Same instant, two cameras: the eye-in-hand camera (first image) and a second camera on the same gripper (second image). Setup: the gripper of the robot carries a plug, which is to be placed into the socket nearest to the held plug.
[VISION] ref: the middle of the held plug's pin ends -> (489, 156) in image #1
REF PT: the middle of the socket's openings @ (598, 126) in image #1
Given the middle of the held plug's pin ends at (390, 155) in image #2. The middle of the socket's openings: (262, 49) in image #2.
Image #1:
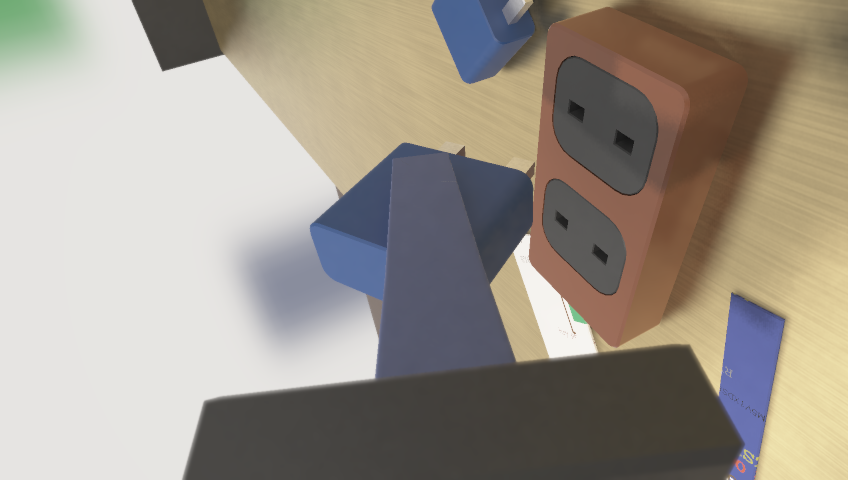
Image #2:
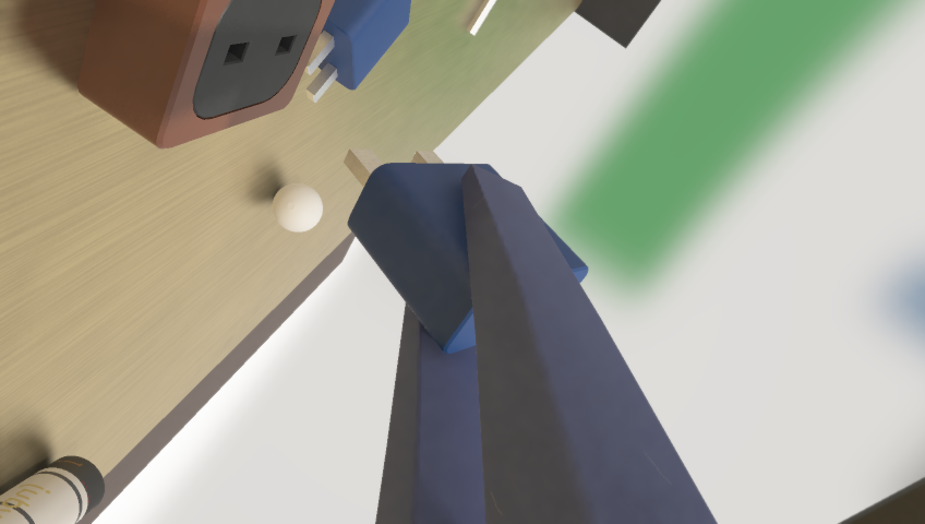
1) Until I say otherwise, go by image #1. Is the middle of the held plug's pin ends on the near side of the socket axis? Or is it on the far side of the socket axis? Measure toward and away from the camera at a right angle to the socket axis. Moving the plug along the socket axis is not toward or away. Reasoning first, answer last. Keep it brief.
Image #1: tip at (489, 156), socket at (598, 126)
Image #2: tip at (390, 155), socket at (262, 49)
Let g be the gap along the axis, d the offset away from image #1's camera, and s the offset downward in image #1
s ≈ -3.5 mm
In image #1 it looks 30.3 mm out along the axis: 0.79 g + 0.61 d + 0.01 s = 30.3
In image #2 it looks 3.5 mm across the axis (down is positive): -0.9 d - 0.45 s = 3.5
Solving: g = 40.1 mm, d = -2.1 mm
Answer: near side
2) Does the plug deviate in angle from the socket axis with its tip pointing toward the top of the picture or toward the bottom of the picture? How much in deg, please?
up, 19°
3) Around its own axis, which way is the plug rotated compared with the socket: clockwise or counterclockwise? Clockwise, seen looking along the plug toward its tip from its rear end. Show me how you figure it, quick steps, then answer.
Across its tip, its midline runs from (447, 146) to (535, 166)
Matched to the socket, that would run from (447, 143) to (535, 169)
So it's rolled about 3° counterclockwise
Answer: counterclockwise
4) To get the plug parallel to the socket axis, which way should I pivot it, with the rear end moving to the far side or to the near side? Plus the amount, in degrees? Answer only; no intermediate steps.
far side, 23°
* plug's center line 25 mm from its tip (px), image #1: (444, 205)
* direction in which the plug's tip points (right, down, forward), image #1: [0.54, -0.61, 0.58]
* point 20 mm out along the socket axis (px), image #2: (330, 96)
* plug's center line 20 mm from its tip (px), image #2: (435, 207)
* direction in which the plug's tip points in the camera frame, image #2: [-0.59, -0.70, 0.40]
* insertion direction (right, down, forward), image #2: [-0.82, -0.57, -0.03]
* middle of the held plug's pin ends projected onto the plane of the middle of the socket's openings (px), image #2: (258, 63)
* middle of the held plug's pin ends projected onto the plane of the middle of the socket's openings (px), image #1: (599, 114)
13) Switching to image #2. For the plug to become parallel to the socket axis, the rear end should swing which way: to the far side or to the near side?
far side
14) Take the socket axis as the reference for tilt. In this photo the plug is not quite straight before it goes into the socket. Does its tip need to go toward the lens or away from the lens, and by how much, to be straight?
Toward the lens, 27°
